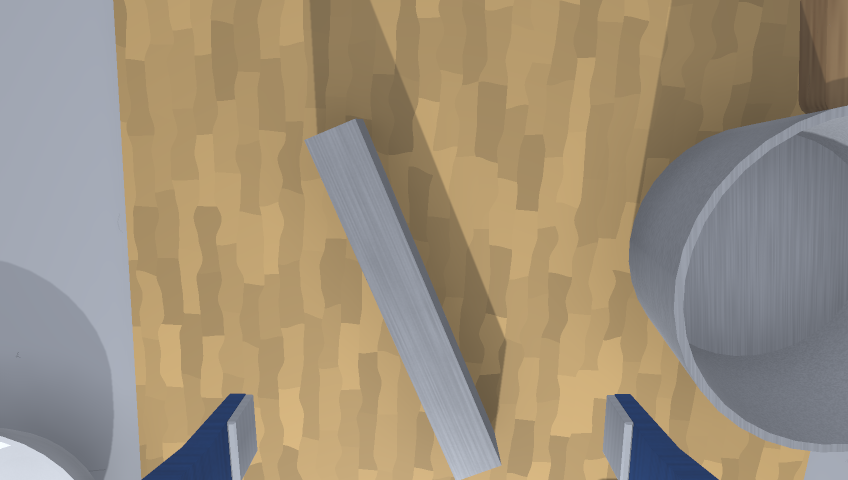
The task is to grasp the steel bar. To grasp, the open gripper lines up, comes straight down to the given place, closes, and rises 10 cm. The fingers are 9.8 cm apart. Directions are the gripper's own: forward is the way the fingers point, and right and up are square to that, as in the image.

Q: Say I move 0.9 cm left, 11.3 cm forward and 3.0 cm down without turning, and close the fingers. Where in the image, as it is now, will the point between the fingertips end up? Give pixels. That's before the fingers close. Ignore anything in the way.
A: [412, 355]

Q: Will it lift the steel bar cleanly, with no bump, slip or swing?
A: No

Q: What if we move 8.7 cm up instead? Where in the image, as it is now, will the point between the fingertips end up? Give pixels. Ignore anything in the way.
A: [428, 102]

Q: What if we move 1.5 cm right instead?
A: [482, 422]
